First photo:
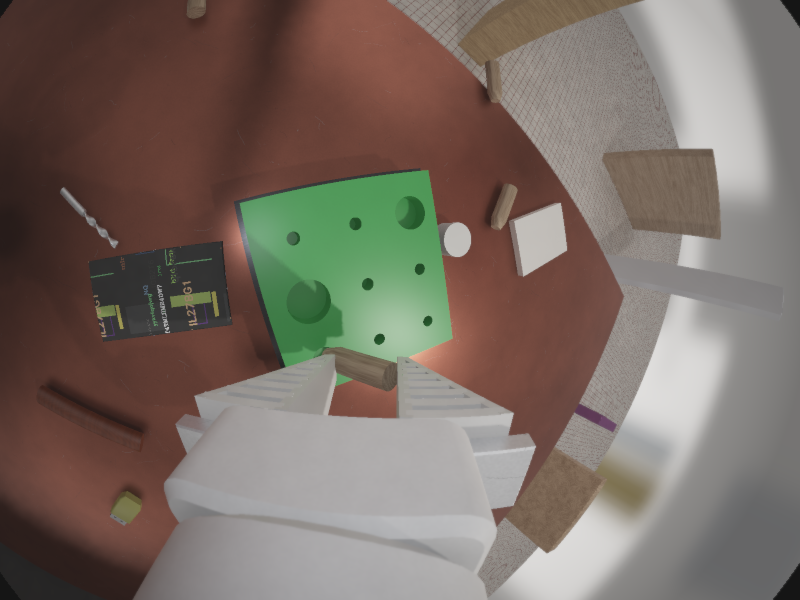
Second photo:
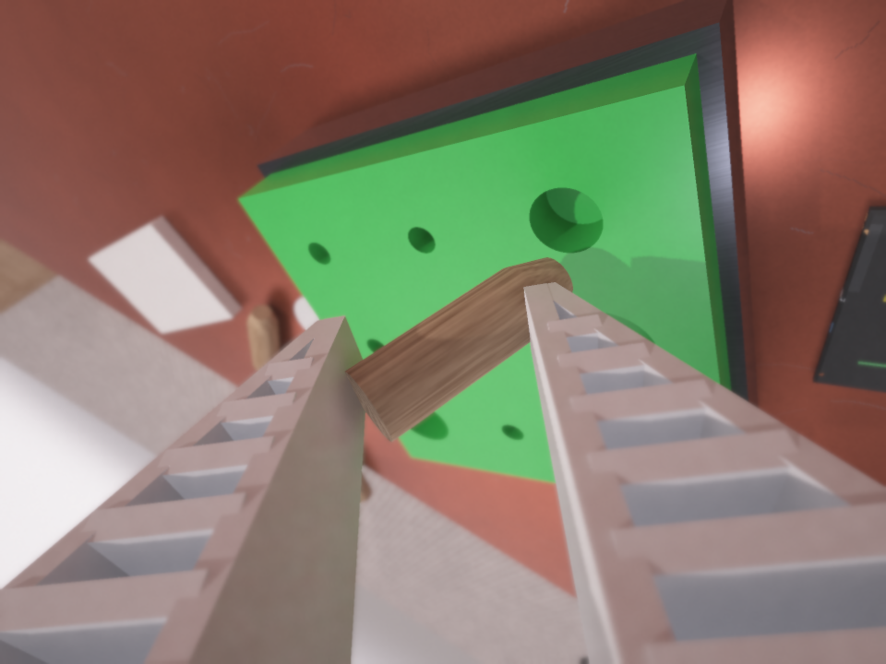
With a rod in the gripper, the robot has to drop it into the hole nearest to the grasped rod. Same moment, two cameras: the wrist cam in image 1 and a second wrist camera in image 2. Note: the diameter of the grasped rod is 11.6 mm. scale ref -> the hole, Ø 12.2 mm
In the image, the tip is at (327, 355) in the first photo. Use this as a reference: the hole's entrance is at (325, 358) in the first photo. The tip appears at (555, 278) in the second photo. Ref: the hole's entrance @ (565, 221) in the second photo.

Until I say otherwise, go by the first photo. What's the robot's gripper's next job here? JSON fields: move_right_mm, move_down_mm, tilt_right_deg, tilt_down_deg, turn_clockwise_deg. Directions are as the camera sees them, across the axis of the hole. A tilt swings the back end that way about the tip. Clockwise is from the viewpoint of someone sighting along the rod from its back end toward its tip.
{"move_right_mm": 0.6, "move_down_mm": 5.0, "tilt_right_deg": -28, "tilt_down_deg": 1, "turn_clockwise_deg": 0}
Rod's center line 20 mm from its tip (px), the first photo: (360, 367)
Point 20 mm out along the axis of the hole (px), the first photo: (336, 376)
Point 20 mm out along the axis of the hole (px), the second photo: (524, 298)
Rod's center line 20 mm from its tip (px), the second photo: (456, 345)
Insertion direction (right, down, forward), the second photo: [0.43, -0.67, 0.61]
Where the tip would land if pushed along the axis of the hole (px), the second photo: (570, 248)
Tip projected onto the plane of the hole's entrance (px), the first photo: (323, 349)
